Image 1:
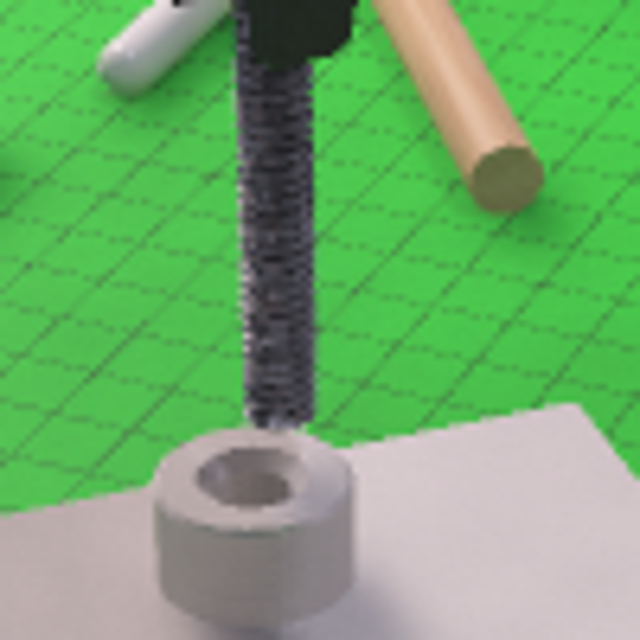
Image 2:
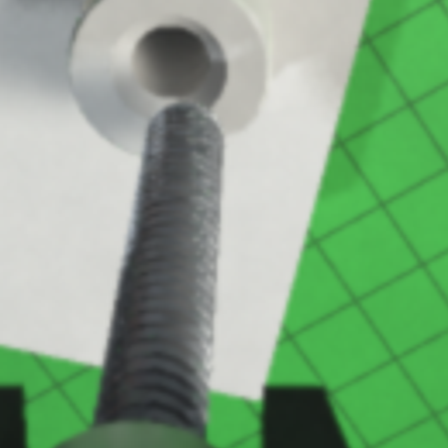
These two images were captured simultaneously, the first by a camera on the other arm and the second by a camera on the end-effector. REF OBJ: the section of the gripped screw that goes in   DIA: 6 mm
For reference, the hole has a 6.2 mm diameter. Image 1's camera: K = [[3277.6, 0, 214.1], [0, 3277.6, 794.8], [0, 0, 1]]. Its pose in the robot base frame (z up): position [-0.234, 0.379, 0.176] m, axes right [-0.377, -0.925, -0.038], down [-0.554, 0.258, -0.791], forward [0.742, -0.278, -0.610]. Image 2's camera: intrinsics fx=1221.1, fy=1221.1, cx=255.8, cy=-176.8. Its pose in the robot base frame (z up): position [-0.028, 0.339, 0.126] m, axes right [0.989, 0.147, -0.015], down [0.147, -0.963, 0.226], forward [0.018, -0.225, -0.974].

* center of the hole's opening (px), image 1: (252, 476)
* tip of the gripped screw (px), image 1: (280, 414)
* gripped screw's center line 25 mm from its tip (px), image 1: (274, 119)
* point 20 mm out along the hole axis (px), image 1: (244, 249)
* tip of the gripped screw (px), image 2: (185, 135)
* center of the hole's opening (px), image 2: (168, 69)
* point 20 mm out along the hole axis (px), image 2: (141, 207)
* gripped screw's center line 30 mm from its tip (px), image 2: (150, 424)
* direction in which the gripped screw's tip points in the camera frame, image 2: [0.00, -0.24, 0.97]
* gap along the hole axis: 4 mm
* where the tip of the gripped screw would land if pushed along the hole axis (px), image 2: (188, 112)
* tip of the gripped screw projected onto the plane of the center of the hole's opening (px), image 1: (281, 454)
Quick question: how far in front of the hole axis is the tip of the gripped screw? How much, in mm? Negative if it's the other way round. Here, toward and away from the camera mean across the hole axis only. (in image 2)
-3
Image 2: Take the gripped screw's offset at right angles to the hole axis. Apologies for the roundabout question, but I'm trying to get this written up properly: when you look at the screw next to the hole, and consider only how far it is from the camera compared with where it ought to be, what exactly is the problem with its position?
It's too far from the camera
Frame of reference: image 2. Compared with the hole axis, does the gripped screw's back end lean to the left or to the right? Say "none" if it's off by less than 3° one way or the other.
none
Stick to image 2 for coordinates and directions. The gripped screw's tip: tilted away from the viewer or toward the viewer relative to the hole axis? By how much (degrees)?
toward, 1°
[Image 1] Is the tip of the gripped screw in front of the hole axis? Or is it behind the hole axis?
behind
